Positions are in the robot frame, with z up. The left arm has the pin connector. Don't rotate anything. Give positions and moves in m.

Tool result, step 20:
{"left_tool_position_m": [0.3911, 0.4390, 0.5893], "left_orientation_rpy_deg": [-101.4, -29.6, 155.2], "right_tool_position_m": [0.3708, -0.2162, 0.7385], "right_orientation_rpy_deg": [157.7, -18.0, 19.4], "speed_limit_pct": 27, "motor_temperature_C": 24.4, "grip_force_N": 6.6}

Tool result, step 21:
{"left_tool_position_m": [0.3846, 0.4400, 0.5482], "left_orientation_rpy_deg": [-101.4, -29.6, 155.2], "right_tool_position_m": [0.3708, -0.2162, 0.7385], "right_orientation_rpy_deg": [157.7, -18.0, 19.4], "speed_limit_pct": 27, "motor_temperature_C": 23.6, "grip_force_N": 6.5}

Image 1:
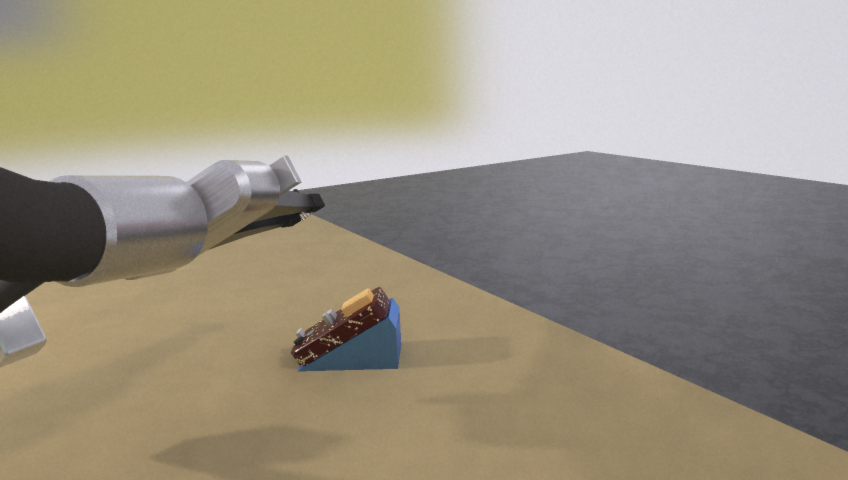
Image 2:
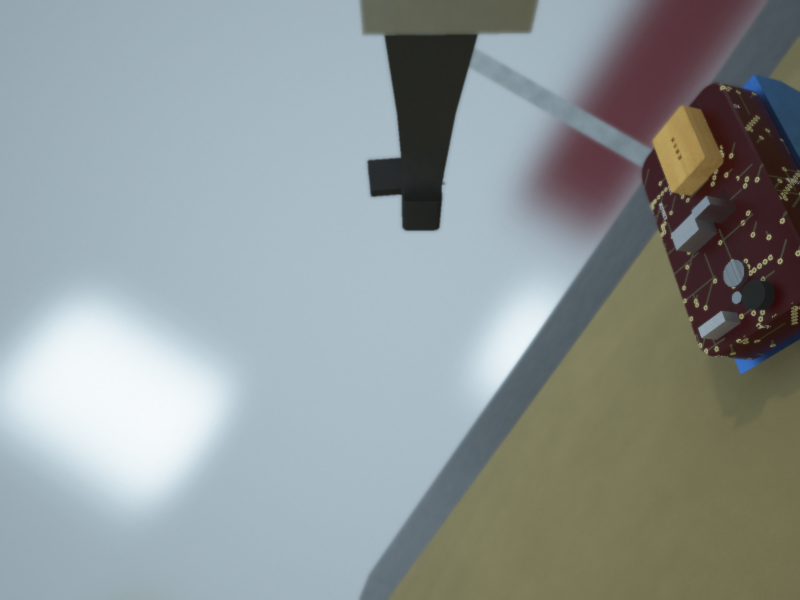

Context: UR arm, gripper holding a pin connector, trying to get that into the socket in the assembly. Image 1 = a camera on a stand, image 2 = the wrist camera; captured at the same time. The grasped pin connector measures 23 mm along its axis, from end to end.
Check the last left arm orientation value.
[-101.4, -29.6, 155.2]
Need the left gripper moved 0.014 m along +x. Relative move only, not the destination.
[0.0140, 0.0000, 0.0000]
